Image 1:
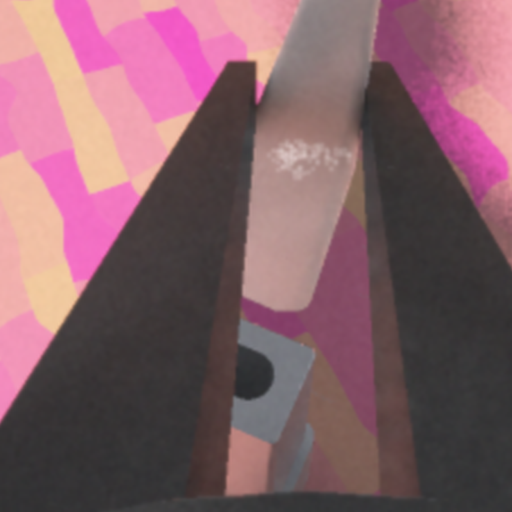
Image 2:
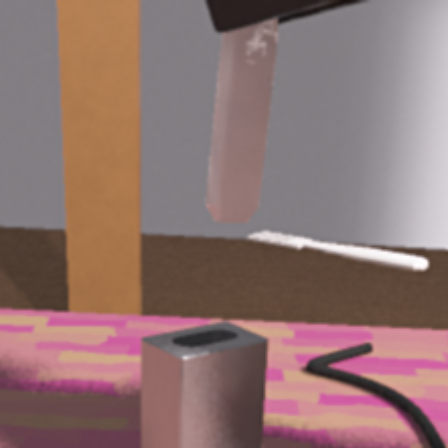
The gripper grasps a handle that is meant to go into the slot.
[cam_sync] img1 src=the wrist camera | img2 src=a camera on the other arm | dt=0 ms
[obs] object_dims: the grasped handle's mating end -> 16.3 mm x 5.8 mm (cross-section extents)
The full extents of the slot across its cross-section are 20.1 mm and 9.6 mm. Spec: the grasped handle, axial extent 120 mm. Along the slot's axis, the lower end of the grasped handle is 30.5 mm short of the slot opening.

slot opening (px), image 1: [223, 363]
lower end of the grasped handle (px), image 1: [261, 293]
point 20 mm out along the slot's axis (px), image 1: [224, 308]
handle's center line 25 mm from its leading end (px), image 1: [283, 211]
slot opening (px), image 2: [205, 338]
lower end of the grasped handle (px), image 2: [230, 221]
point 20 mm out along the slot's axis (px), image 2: [207, 264]
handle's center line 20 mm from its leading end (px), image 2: [239, 140]
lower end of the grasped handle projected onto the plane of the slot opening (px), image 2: [226, 334]
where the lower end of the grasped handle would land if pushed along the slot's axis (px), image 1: [256, 379]

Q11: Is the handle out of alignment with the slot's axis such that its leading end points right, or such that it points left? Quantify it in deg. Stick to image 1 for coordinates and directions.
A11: 6° left

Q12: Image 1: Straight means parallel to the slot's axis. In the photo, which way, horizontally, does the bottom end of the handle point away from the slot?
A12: Left

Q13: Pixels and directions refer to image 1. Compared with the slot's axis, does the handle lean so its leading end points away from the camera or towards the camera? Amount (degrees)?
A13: 1° away

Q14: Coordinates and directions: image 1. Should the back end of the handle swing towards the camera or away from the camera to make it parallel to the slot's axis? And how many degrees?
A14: 1° away

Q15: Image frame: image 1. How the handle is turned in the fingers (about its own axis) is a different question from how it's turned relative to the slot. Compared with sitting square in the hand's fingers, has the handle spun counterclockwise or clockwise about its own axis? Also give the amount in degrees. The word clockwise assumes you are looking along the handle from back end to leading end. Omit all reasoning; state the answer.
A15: 20° clockwise

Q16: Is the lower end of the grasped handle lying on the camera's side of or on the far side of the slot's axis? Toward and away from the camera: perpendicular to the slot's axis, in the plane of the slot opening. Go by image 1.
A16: camera's side

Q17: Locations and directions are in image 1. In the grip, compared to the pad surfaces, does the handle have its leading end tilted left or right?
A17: left

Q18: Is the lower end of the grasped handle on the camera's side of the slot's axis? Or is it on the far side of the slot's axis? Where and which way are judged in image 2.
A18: far side
